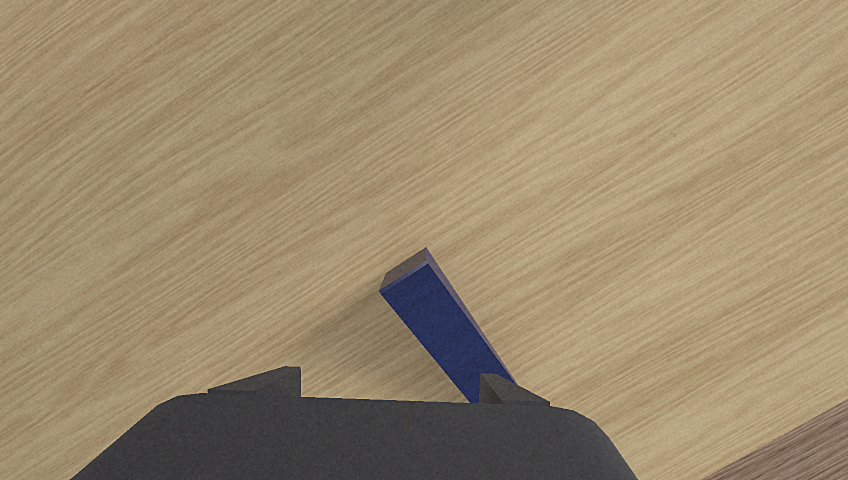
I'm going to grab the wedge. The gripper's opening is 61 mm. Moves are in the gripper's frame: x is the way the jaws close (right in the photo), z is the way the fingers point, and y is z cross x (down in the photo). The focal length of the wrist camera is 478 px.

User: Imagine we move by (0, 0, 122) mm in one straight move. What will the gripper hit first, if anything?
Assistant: The wedge
